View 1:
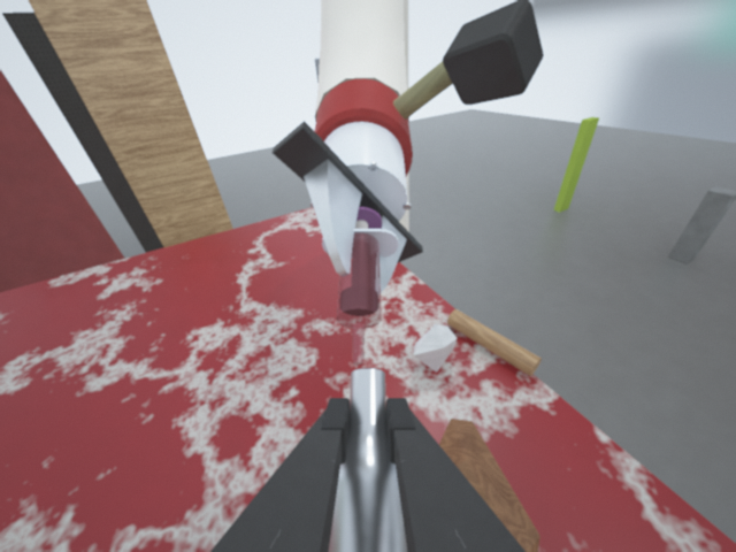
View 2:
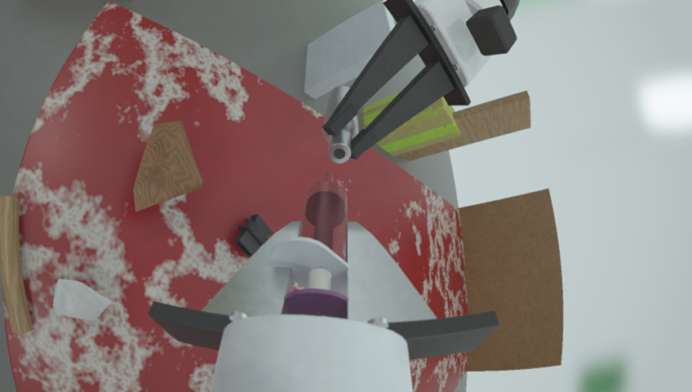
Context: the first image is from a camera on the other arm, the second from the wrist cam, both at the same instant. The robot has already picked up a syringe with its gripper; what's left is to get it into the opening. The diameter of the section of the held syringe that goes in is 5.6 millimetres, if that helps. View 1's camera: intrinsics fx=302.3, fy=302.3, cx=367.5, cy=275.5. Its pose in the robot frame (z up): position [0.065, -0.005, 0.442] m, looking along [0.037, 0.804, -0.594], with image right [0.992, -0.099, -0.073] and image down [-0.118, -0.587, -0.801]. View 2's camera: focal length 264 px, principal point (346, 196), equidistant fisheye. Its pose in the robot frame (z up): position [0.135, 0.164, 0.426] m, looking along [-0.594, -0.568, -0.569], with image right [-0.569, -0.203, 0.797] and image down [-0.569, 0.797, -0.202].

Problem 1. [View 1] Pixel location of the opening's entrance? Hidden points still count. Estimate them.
(368, 373)

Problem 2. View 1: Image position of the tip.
(358, 363)

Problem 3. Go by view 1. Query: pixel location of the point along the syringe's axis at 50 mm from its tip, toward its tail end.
(359, 266)

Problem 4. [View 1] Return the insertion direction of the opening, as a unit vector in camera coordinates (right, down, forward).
[0.00, 0.82, -0.57]

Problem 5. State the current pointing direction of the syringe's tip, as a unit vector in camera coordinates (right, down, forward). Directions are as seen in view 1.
[0.00, 0.82, -0.57]

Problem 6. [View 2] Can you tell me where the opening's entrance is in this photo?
(339, 153)

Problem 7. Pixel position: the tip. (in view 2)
(328, 175)

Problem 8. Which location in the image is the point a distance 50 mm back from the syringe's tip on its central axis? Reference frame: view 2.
(322, 243)

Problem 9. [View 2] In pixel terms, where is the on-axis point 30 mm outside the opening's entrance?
(338, 185)

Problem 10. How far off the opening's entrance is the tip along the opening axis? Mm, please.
7 mm

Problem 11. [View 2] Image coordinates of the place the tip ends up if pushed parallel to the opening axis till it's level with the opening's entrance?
(329, 168)

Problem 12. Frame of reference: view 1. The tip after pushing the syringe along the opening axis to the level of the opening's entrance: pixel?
(357, 381)

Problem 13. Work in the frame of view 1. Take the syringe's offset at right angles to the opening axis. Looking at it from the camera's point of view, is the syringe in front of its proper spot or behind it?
behind

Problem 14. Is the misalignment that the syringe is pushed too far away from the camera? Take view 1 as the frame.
Yes

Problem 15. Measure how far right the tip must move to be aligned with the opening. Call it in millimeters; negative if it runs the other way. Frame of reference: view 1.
4

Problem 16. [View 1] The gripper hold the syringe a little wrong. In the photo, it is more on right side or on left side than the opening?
Left side
